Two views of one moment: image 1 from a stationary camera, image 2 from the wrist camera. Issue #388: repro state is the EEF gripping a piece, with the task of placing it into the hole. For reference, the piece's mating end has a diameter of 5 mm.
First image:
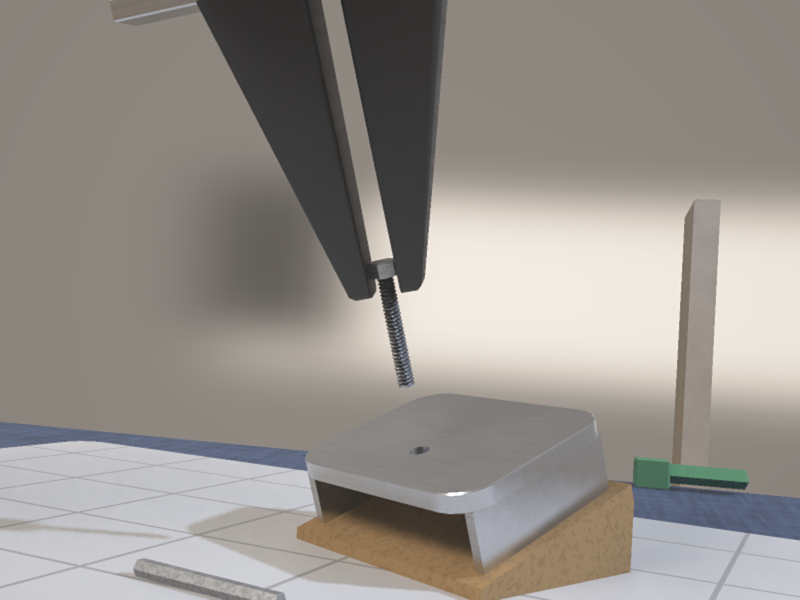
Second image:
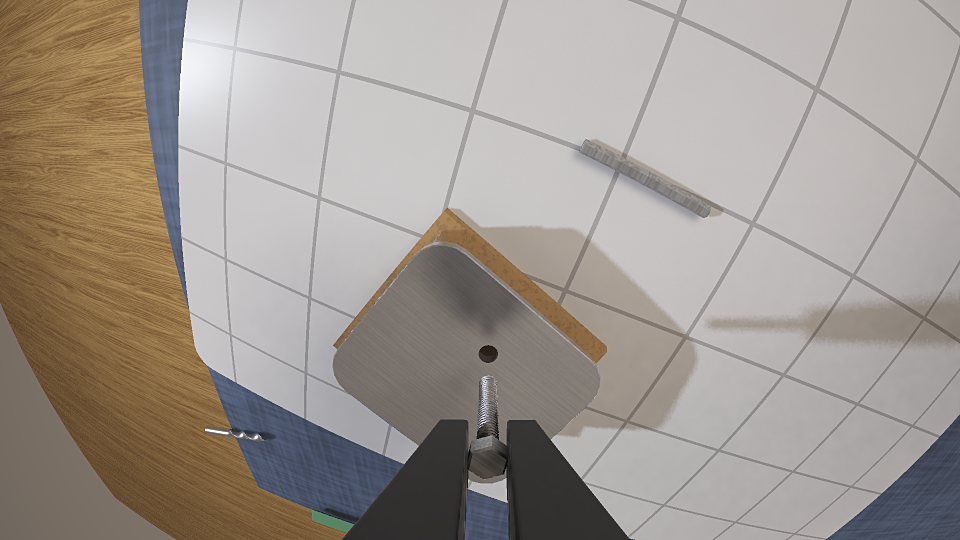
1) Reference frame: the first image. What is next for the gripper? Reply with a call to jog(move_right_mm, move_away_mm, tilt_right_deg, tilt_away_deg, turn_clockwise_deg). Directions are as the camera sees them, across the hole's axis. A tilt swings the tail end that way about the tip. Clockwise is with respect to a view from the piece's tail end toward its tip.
jog(0.0, 0.1, 0, 0, 0)
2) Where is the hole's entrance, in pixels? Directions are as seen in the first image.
(419, 450)
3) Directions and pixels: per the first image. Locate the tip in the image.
(406, 385)
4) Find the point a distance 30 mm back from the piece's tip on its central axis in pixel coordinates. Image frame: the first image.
(386, 283)
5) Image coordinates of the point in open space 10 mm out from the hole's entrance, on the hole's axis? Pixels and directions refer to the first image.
(413, 417)
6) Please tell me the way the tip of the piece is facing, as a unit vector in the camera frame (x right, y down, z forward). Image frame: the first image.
[0.19, 0.96, 0.18]
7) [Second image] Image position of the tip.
(488, 382)
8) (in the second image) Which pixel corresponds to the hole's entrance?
(488, 354)
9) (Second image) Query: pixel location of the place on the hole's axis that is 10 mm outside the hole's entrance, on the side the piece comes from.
(488, 367)
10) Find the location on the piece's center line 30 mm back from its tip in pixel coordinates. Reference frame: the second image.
(487, 446)
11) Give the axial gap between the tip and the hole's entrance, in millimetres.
19.7 mm
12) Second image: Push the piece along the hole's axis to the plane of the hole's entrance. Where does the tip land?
(488, 353)
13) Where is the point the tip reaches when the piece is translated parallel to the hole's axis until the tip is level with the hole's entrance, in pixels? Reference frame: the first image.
(419, 450)
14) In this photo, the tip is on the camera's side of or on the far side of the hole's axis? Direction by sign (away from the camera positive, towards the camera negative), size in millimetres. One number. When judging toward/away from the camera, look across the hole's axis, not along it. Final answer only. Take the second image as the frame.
-0.1
